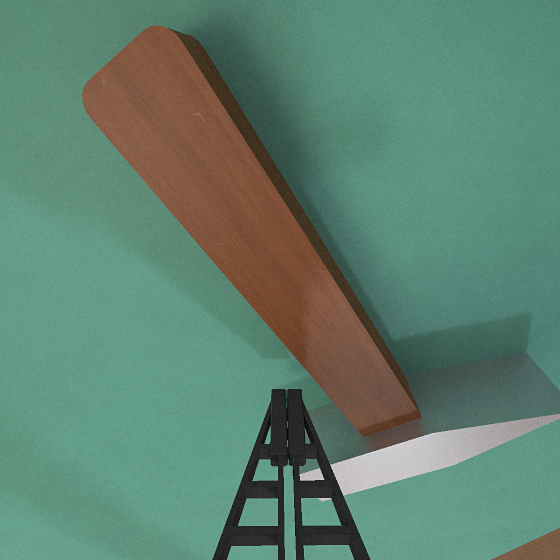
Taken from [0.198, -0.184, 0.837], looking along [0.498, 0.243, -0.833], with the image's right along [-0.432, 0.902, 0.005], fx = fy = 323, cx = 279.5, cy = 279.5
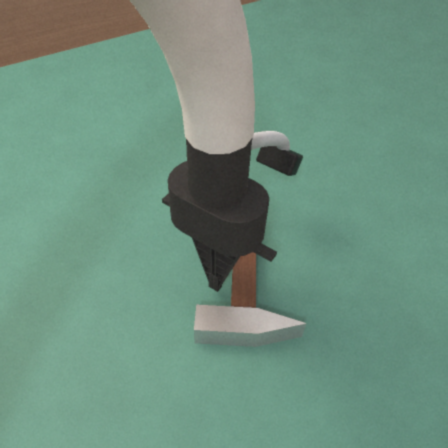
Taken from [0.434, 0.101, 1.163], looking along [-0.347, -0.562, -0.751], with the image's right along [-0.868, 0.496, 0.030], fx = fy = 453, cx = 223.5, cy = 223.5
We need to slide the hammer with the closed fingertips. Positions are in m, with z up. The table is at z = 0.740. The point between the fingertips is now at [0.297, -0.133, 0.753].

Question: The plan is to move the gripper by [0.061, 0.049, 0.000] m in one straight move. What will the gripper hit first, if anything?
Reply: The hammer
